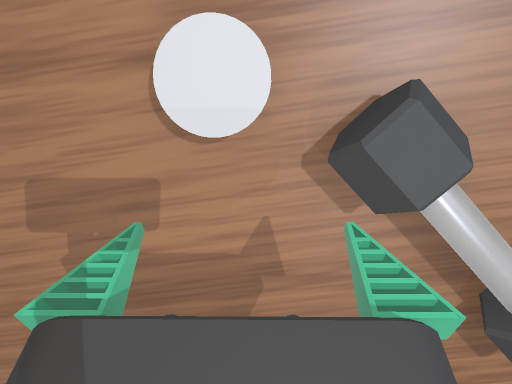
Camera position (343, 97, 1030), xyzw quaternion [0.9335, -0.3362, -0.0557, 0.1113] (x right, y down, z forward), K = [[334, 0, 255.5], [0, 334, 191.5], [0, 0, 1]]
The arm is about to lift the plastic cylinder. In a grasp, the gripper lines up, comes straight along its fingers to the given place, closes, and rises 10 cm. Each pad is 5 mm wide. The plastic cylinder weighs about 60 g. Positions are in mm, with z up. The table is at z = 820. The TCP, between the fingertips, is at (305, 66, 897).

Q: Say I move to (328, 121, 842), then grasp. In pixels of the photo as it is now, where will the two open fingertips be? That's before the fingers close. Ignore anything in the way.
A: (138, 92) and (295, 89)

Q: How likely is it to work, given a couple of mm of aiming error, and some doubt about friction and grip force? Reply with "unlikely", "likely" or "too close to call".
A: unlikely
